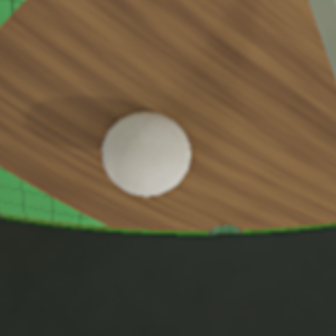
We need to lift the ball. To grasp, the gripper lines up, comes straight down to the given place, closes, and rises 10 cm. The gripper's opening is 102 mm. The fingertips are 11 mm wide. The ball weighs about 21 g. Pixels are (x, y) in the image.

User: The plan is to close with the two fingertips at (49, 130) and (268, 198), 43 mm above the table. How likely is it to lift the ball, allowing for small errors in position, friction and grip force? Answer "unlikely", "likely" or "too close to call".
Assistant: unlikely
